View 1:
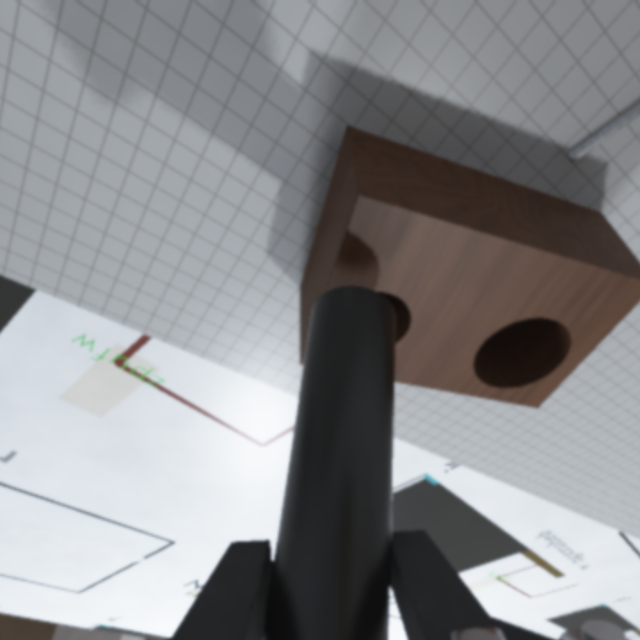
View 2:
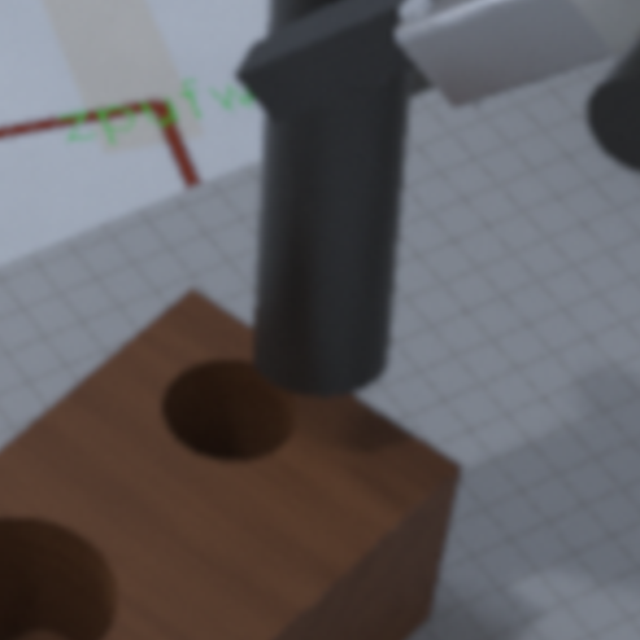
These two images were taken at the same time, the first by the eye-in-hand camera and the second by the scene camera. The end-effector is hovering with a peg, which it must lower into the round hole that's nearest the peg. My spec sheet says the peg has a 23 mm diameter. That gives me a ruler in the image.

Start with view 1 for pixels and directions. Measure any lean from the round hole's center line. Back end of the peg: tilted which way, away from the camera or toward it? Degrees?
Away from the camera, 5°
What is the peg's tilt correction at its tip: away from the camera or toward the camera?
The tip needs 5° away from the camera.
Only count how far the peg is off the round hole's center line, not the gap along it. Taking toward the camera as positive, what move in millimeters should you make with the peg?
-13.1 mm
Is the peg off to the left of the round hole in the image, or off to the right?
It's off to the left.
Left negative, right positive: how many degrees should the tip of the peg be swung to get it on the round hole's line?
-9°
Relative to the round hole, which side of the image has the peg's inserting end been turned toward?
Right
